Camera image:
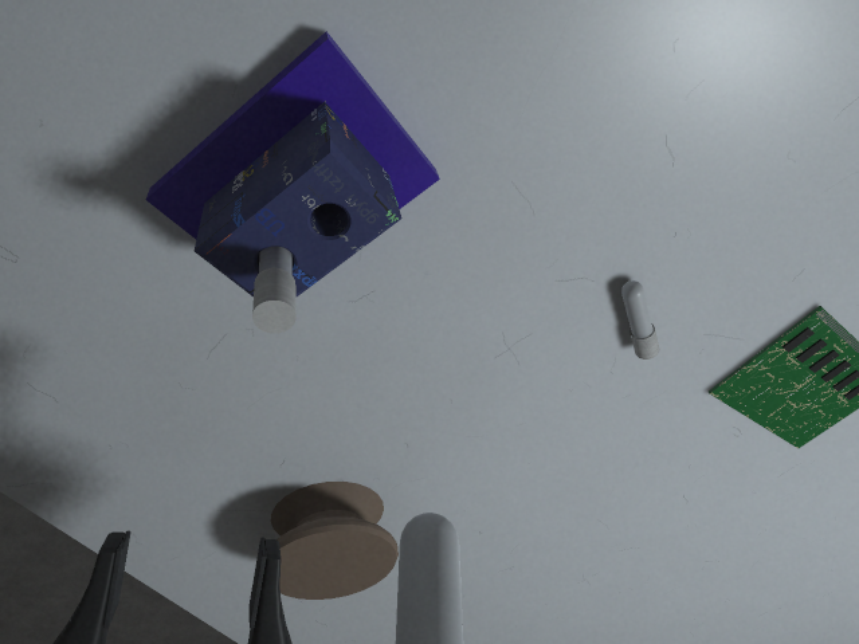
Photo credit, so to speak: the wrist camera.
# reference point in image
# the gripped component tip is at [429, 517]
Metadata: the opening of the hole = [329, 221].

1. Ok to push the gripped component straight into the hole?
No. Swing the gripped component's back end 11 deg right, pivoting on its tip. Move the gripped component 10 mm left. Then push it straight in.
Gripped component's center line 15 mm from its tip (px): [429, 623]
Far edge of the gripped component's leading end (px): [430, 524]
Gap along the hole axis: 89 mm
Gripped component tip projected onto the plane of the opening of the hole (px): [367, 217]
